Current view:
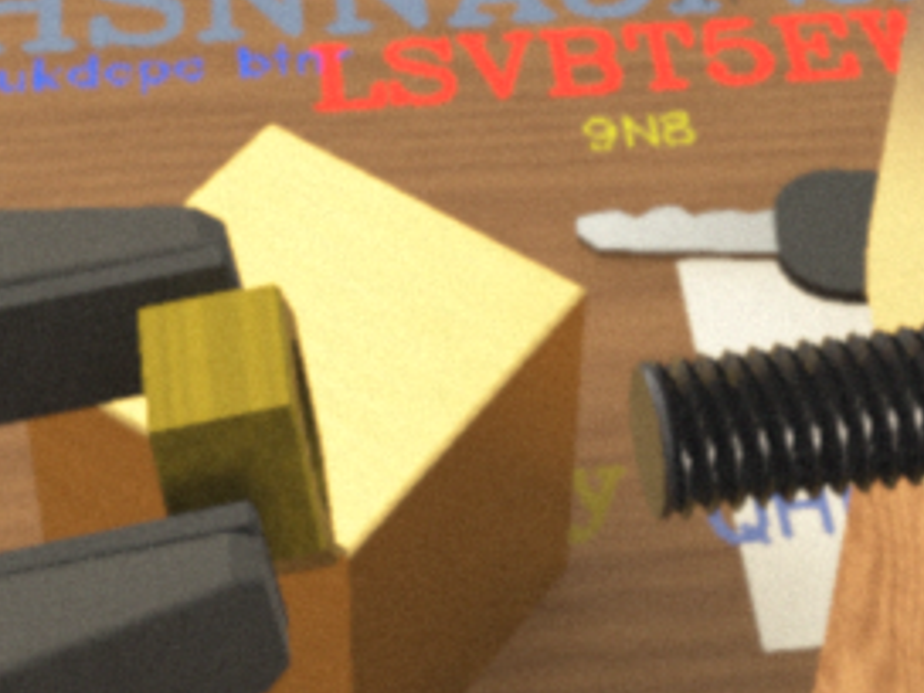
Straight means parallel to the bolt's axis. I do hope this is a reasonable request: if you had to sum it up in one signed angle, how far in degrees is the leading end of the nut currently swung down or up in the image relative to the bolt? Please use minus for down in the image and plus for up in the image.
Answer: +4°
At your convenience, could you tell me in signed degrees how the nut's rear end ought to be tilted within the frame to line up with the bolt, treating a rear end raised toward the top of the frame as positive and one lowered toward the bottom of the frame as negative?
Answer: +4°
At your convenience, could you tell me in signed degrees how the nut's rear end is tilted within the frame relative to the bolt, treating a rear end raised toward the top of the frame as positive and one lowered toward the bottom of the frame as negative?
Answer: -4°
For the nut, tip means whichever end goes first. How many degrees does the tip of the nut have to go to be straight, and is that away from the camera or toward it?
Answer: 8°, away from the camera
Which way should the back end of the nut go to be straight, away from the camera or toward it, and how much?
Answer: Toward the camera, 8 degrees.
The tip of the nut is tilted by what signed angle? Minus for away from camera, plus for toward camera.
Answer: +8°
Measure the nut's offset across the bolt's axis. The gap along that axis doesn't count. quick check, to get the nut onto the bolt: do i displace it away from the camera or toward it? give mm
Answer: toward the camera, 2.4 mm
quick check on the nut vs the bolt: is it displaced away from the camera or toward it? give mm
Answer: away from the camera, 2.4 mm
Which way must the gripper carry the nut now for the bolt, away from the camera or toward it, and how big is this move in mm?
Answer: Toward the camera, 2.4 mm.
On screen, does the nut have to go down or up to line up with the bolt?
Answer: Down
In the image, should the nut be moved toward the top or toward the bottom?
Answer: Bottom
